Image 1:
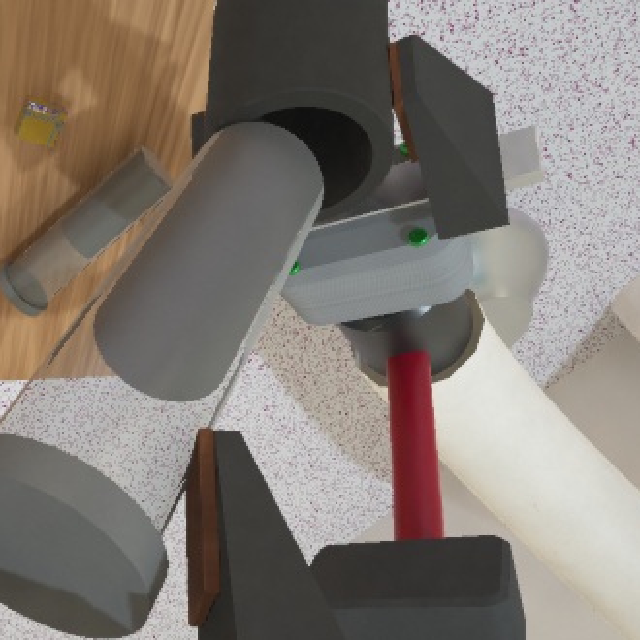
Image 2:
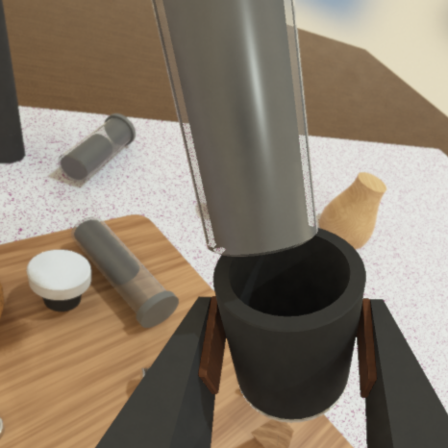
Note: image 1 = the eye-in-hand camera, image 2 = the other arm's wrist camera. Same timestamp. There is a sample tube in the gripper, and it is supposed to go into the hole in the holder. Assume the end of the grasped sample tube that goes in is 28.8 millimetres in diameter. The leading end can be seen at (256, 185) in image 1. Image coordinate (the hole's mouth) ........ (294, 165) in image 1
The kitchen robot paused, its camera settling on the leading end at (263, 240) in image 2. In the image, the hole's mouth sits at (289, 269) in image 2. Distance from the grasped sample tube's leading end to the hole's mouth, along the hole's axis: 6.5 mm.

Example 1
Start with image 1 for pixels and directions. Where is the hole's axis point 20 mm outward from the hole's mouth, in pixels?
(292, 239)
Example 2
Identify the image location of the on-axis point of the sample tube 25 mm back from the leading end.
(219, 246)
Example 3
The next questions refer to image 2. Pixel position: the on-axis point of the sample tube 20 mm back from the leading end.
(250, 159)
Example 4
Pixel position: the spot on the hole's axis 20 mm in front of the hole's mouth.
(287, 205)
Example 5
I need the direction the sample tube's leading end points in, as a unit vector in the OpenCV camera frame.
[0.13, 0.91, 0.39]
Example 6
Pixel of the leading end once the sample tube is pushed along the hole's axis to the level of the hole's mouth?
(265, 259)
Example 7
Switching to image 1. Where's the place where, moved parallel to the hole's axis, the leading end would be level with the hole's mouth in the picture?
(257, 162)
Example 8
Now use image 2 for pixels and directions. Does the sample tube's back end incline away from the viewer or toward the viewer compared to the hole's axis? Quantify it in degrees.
24 deg away
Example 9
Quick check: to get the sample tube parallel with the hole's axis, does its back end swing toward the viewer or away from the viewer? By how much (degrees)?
24 deg toward
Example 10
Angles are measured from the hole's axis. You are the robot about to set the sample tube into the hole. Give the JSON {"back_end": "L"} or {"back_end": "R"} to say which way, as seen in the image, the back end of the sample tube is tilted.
{"back_end": "L"}
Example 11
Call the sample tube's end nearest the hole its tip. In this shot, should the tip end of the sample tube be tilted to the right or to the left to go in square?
It should be tilted to the left.
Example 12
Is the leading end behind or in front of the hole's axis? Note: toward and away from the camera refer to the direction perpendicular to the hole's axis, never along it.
behind
